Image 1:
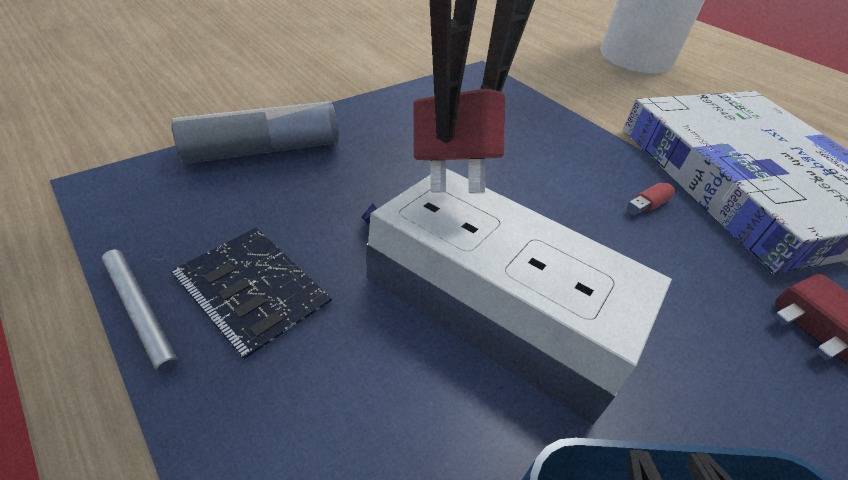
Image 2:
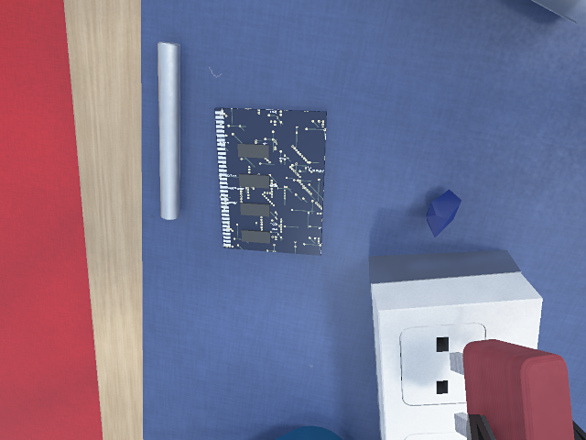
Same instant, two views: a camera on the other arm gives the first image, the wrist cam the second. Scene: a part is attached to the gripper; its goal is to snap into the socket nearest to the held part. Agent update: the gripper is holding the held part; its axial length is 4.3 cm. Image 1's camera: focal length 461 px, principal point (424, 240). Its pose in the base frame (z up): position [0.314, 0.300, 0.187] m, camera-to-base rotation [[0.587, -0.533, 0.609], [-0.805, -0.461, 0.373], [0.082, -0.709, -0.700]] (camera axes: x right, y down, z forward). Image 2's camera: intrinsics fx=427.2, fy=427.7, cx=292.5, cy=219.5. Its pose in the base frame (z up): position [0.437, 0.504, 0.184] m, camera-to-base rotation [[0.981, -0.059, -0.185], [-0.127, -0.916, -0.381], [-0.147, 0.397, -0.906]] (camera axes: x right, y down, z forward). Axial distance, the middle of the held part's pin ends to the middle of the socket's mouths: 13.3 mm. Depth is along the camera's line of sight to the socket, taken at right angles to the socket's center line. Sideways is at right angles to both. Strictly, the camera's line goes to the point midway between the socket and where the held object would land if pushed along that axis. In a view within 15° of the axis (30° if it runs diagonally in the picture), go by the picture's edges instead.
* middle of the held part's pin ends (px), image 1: (456, 192)
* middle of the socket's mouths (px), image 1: (450, 217)
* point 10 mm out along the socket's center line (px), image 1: (454, 200)
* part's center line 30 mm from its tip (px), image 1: (457, 126)
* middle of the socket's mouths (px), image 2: (442, 366)
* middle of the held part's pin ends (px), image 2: (456, 390)
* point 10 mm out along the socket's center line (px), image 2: (449, 384)
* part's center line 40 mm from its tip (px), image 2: (545, 431)
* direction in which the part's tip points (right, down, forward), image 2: [-0.27, 0.09, 0.96]
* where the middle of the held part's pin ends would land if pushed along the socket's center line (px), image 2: (446, 365)
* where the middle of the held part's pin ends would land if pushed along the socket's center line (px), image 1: (451, 215)
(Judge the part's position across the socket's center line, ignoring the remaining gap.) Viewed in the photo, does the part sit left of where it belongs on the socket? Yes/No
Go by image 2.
No
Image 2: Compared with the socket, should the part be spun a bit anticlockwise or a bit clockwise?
anticlockwise
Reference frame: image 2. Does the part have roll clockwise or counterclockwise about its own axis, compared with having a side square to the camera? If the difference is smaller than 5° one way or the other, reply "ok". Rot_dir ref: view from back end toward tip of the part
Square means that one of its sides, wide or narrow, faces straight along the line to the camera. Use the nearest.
counterclockwise
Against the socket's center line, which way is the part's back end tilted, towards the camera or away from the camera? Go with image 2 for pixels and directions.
towards
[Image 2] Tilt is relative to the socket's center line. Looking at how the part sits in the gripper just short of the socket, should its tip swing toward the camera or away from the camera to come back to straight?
Its tip should swing 19.2° toward the camera.
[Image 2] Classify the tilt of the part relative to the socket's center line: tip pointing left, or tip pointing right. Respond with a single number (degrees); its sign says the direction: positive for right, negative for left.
-28.3
